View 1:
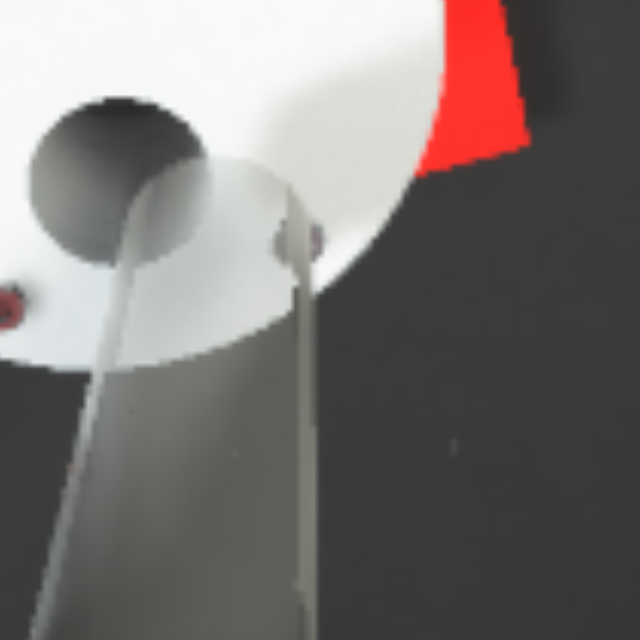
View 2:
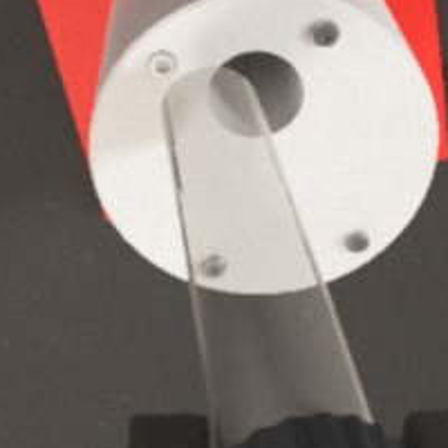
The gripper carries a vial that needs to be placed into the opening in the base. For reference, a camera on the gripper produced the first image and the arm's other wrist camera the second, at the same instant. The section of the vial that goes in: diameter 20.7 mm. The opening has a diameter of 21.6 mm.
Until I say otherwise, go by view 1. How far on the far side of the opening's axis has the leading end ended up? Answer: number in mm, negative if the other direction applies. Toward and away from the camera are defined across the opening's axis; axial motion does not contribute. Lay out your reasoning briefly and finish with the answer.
View 1: leading end at (217, 237), opening at (119, 183)
View 2: leading end at (209, 109), opening at (256, 95)
Let g be the gap along the axis, d the offset away from view 1's camera, and s the offset to the right in view 1
s ≈ 10.6 mm
In view 1 it looks 6.3 mm out along the axis: 0.37 g + 0.93 d - 0.06 s = 6.3
In view 2 it looks 1.4 mm out along the axis: 0.43 g - 0.89 d - 0.11 s = 1.4
Solving: g = 11.7 mm, d = 2.8 mm
Answer: +2.8
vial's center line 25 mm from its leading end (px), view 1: (207, 338)
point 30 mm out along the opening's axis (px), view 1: (120, 291)
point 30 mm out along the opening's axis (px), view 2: (266, 160)
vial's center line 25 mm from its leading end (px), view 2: (224, 167)
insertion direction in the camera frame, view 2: [-0.01, -0.64, 0.77]
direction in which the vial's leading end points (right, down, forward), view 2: [-0.10, -0.63, 0.77]
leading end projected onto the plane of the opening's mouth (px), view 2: (207, 86)
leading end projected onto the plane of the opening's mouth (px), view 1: (212, 198)
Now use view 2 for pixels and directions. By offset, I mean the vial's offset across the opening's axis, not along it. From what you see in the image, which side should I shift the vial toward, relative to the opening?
The right
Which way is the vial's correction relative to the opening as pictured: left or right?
Right
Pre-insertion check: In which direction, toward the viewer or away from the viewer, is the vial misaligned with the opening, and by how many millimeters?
Toward the viewer, 3.5 mm
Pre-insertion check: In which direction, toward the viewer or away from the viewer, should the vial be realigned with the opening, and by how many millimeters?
Away from the viewer, 3.5 mm
